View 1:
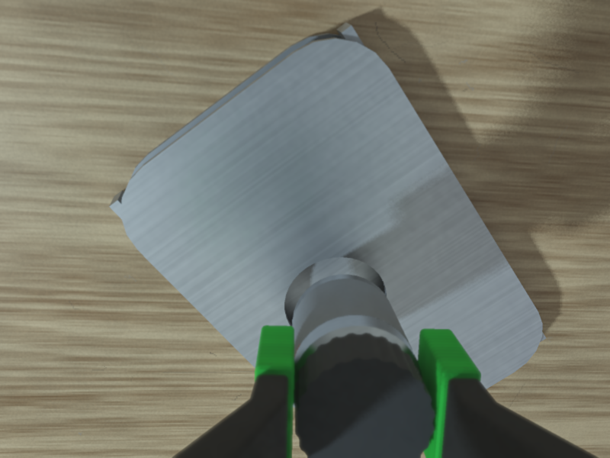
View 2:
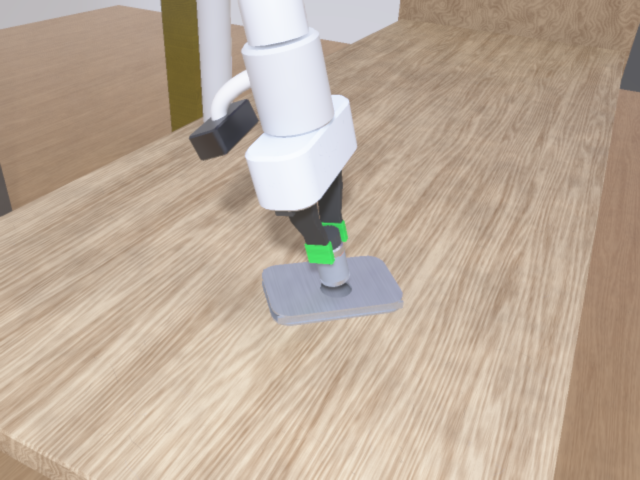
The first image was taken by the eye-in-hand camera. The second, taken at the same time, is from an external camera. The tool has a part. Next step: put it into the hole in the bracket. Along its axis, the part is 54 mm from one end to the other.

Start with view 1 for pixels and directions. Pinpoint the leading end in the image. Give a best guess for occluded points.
[342, 320]
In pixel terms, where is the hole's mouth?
[336, 303]
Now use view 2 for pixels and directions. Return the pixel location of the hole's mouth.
[335, 287]
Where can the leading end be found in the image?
[335, 278]
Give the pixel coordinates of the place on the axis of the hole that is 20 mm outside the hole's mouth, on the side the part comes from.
[337, 271]
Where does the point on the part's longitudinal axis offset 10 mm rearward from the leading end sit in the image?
[333, 270]
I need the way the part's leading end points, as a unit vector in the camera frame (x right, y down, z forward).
[0.20, 0.82, 0.53]
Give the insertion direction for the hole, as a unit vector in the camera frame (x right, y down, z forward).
[-0.05, 0.85, 0.53]
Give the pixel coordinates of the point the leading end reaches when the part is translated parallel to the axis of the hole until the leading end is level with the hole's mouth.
[334, 287]
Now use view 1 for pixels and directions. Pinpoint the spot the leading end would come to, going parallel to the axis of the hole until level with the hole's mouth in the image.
[336, 300]
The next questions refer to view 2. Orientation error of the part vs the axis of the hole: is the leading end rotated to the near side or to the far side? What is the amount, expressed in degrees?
far side, 2 degrees
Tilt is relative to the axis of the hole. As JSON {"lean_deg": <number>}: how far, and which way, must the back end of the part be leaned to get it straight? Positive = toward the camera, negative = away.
{"lean_deg": -2}
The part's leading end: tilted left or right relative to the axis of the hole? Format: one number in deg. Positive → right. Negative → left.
+14
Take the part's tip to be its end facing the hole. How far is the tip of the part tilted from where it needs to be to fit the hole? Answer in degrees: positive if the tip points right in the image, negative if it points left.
+14°
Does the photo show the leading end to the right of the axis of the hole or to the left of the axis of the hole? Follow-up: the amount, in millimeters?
left, 1 mm
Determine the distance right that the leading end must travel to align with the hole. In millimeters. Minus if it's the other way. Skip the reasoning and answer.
+1
